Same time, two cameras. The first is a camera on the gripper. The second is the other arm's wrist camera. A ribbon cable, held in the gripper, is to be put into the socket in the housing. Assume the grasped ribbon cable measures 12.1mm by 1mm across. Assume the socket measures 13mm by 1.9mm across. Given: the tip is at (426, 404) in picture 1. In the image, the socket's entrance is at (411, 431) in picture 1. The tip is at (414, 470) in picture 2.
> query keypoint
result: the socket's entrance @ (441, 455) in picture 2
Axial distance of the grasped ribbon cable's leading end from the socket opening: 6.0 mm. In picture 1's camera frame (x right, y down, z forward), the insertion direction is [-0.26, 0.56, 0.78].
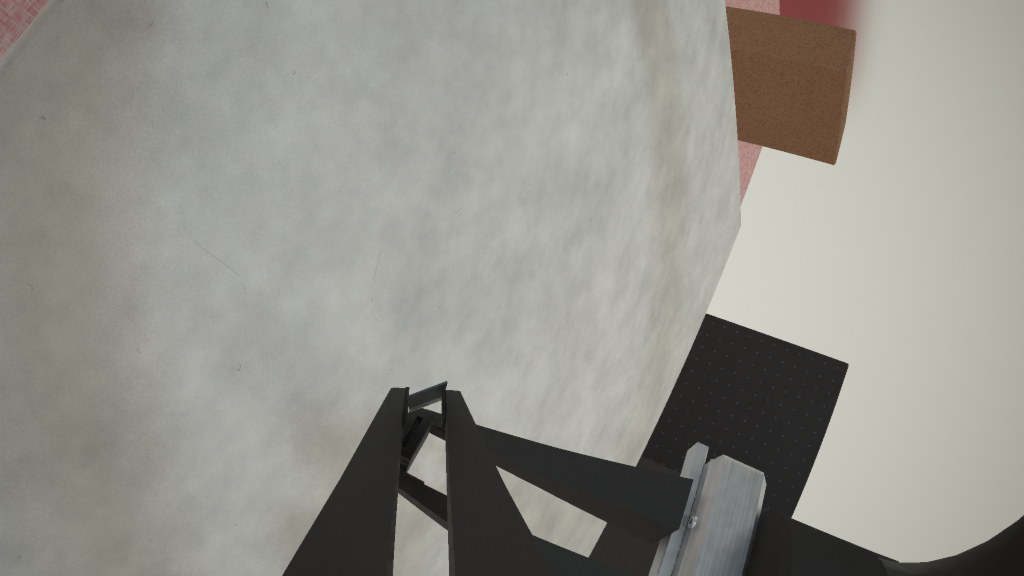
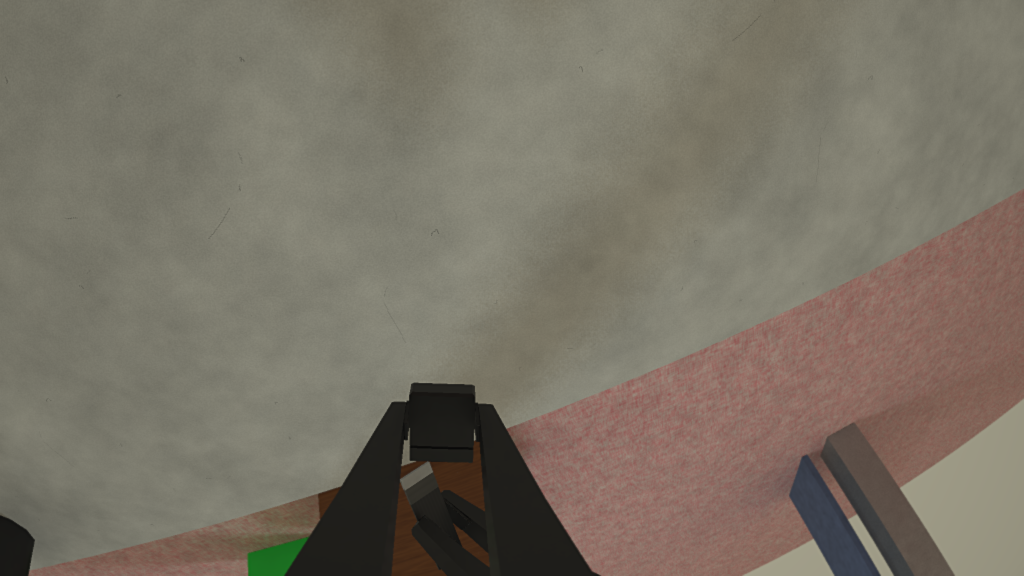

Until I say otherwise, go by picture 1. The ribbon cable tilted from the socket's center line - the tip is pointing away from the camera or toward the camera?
away
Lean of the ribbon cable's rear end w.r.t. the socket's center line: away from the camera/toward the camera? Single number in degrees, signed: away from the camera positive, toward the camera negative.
-19
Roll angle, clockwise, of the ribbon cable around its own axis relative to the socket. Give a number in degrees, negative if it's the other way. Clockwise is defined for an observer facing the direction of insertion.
40
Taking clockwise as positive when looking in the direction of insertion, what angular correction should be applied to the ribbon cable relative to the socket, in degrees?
-40°
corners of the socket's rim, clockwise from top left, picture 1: (418, 415), (422, 417), (405, 447), (400, 445)
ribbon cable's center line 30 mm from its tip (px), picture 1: (426, 393)
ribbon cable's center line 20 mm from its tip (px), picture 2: (433, 518)
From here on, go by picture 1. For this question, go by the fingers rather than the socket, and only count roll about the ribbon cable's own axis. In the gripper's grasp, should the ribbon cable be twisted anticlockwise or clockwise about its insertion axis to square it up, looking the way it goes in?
Clockwise
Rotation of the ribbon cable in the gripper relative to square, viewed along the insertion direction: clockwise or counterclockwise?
Counterclockwise
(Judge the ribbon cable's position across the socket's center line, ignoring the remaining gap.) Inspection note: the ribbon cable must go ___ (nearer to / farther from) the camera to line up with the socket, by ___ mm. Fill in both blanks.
Nearer to, 9 mm
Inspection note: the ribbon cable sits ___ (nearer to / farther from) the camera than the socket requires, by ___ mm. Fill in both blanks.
Farther from, 9 mm
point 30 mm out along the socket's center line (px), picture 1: (423, 396)
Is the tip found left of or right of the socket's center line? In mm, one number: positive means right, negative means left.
2
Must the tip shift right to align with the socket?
no
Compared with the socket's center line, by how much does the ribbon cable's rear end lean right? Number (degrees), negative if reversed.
-2
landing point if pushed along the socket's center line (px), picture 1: (423, 411)
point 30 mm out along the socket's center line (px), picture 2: (440, 529)
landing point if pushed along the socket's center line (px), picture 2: (414, 455)
